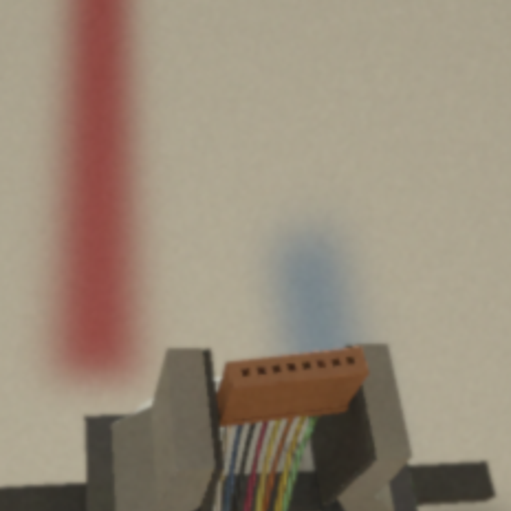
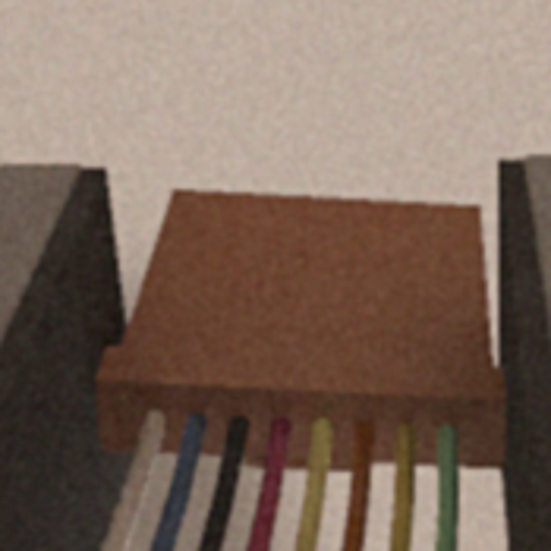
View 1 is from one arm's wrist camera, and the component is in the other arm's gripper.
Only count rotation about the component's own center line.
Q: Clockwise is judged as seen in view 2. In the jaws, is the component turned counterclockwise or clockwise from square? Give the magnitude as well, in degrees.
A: 5° clockwise
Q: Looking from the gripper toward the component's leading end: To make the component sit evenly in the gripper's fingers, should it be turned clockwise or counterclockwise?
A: counterclockwise
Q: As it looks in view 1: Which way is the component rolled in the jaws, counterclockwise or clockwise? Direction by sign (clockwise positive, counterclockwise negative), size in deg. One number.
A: -5
